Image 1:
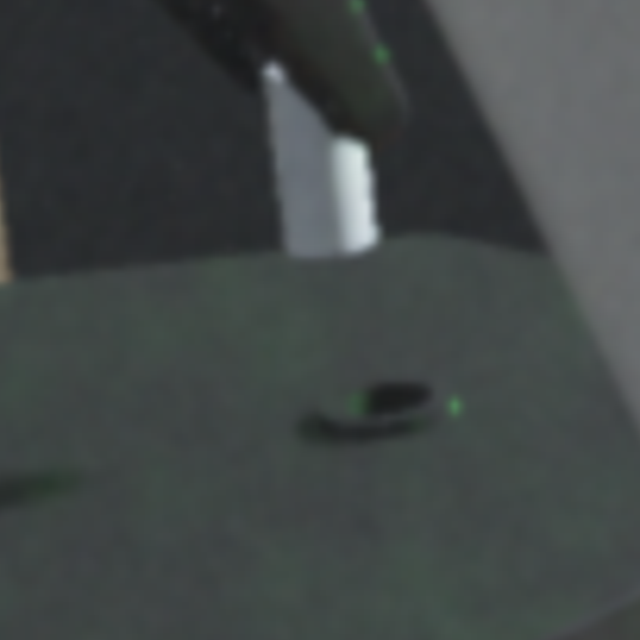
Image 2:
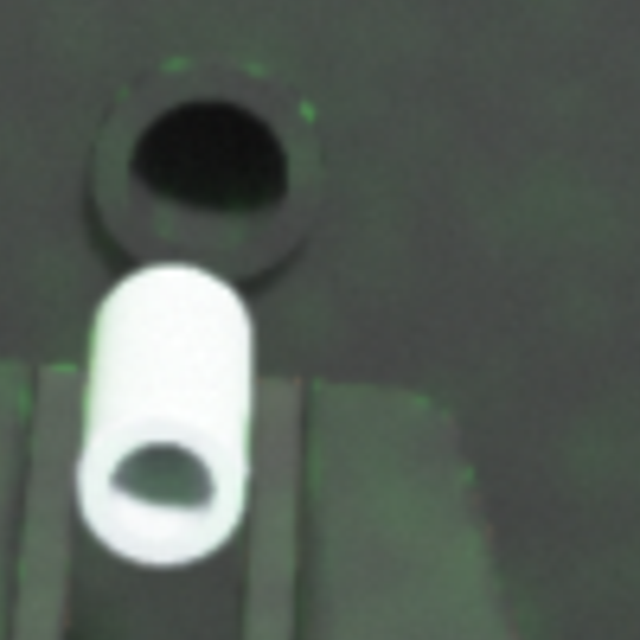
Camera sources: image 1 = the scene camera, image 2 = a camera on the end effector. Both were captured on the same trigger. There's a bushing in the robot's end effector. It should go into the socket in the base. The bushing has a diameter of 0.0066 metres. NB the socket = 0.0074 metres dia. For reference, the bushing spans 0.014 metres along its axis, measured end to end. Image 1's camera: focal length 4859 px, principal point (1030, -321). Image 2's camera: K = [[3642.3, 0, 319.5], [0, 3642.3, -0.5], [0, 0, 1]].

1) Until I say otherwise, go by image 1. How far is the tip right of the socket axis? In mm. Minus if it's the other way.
-2.8
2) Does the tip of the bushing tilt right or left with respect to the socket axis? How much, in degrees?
0°
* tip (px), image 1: (330, 242)
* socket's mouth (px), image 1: (386, 398)
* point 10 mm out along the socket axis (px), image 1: (371, 276)
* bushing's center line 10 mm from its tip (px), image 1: (314, 118)
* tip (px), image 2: (171, 341)
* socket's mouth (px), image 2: (208, 174)
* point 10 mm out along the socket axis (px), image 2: (204, 258)
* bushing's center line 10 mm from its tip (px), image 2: (165, 443)
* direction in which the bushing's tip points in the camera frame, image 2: [-0.01, -0.31, 0.95]
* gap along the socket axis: 13.1 mm
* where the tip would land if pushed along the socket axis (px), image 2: (179, 225)
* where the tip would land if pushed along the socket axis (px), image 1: (350, 403)
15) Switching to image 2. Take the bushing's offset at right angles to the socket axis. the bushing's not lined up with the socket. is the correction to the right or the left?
to the right
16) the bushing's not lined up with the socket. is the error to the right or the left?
to the left
